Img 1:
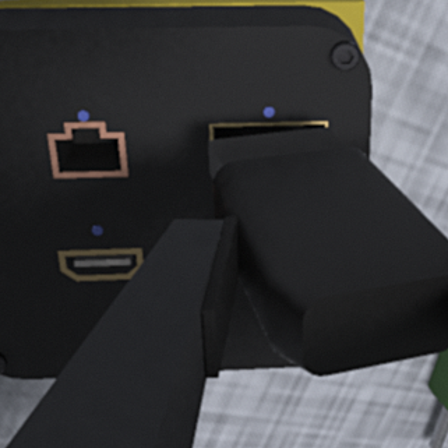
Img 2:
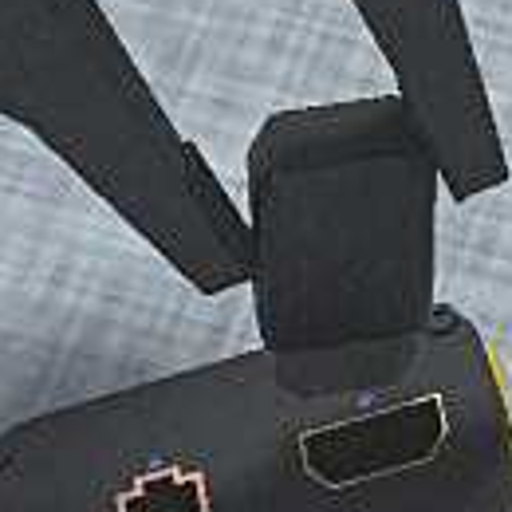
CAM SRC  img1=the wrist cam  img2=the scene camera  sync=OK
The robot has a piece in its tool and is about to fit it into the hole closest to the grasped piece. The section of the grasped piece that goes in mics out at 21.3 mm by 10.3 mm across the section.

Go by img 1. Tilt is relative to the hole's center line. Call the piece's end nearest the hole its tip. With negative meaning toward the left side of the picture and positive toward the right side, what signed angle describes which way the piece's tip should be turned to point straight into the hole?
+14°
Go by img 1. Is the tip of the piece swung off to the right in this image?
No.
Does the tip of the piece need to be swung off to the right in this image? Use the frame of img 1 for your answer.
Yes.
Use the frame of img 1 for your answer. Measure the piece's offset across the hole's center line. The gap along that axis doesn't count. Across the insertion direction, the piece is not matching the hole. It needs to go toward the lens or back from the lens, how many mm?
Back from the lens, 4.6 mm.
